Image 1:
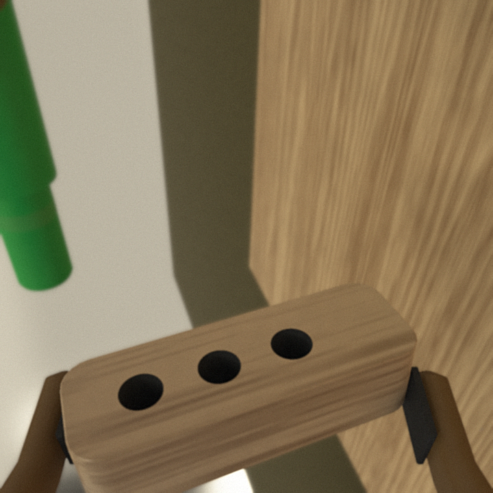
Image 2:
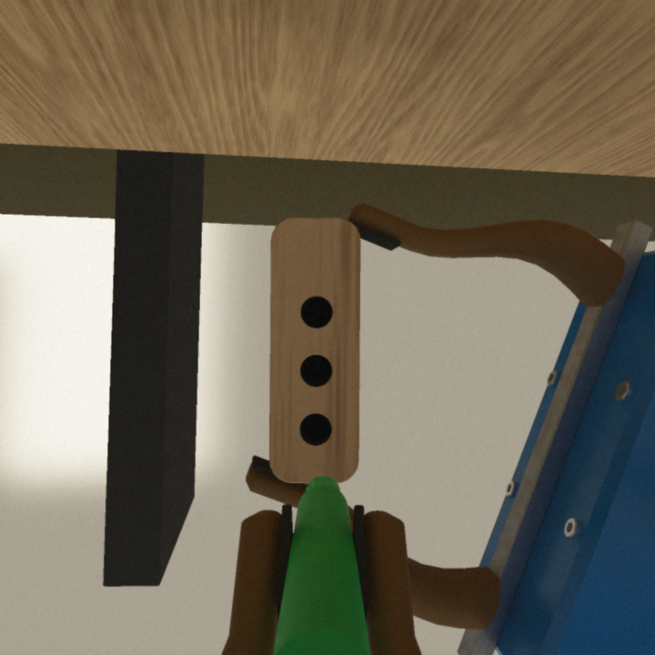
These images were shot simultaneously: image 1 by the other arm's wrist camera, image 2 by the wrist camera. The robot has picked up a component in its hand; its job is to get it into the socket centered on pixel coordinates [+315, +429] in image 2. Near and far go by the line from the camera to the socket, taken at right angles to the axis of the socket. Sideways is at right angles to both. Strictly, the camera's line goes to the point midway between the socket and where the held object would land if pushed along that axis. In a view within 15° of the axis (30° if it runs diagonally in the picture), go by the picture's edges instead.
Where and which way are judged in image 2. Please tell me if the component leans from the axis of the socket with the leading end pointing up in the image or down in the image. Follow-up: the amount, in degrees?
1° down
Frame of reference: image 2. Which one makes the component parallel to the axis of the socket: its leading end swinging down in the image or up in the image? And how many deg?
1° up
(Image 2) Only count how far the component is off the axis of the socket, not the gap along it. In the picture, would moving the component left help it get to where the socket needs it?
Yes
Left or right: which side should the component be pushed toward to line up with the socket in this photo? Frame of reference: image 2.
left
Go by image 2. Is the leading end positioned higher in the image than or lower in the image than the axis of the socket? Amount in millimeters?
8 mm lower
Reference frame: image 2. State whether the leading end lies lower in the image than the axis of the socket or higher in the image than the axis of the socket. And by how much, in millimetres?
8 mm lower
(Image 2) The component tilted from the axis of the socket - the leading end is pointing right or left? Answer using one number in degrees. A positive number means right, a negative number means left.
-1
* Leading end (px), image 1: [46, 274]
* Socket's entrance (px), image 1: [140, 391]
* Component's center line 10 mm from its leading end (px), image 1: [24, 206]
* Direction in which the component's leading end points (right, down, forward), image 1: [0.02, 0.80, 0.60]
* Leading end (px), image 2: [323, 492]
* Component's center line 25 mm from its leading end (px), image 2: [322, 528]
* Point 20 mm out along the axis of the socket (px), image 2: [313, 443]
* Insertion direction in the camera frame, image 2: [0.01, 0.00, 1.00]
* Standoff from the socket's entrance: 29 mm
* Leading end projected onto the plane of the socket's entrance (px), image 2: [324, 462]
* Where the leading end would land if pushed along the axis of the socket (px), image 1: [95, 417]
